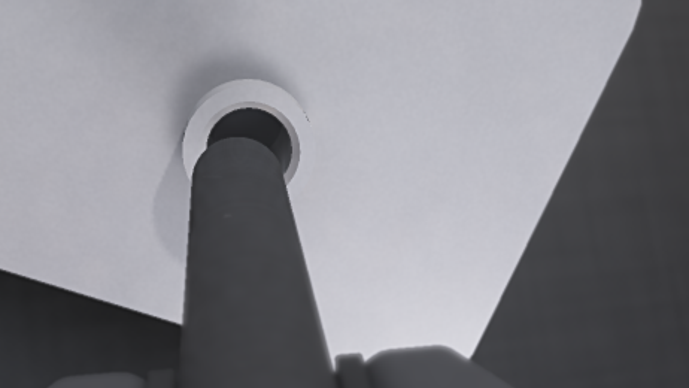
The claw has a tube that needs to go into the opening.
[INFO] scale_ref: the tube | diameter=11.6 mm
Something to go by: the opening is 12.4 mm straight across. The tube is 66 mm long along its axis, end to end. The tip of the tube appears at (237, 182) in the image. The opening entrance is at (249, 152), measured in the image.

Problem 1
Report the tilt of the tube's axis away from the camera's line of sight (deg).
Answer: 16 deg
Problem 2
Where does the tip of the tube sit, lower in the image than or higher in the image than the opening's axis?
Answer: Higher
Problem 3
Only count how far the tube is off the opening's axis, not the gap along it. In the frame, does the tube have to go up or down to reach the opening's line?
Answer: It has to go down in the frame.
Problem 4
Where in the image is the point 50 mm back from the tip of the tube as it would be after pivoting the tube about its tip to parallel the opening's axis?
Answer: (254, 359)
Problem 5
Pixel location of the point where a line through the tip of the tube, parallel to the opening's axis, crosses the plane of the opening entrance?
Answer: (234, 147)
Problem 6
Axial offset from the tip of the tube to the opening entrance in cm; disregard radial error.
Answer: Unclear when looking along the axis: about 1.40 to 2.90 cm. A side view would help.
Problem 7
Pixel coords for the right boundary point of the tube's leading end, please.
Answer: (283, 181)
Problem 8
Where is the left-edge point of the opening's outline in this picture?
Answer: (206, 153)
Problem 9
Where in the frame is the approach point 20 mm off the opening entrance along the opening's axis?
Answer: (255, 192)
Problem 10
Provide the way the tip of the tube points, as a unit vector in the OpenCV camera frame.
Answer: [-0.09, -0.40, 0.91]
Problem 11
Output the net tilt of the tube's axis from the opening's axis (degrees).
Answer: 0 deg
